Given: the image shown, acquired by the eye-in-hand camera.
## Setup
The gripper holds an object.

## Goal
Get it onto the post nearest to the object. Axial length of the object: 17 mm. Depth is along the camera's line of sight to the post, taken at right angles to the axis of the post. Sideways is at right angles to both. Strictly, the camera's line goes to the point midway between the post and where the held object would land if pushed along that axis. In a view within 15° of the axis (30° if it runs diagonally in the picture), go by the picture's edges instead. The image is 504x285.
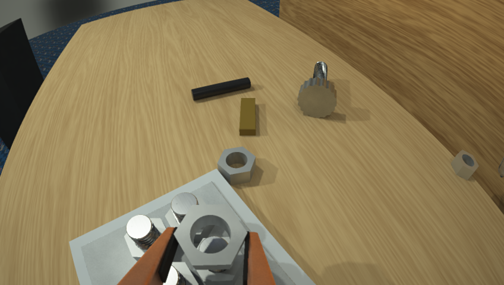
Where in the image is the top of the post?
(213, 249)

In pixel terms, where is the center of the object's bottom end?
(211, 241)

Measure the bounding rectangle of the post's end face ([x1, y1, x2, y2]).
[199, 236, 228, 263]

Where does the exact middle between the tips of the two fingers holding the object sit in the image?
(212, 234)

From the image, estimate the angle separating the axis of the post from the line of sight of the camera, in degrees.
23°

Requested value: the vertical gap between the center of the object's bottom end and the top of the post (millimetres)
15 mm

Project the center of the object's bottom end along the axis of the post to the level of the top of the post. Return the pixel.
(214, 251)

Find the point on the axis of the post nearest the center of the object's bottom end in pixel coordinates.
(210, 239)

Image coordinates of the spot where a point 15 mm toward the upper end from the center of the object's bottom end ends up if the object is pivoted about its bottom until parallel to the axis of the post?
(208, 230)

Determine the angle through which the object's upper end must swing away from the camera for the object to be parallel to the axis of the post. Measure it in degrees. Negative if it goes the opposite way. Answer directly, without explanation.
10

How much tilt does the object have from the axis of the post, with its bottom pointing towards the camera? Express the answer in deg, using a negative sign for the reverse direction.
-10

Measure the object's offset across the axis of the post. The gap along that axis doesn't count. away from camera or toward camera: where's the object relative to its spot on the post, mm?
toward camera, 2 mm

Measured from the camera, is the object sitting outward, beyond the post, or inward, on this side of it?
Inward

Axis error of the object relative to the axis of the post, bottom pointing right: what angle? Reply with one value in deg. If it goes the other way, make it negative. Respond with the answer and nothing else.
-2
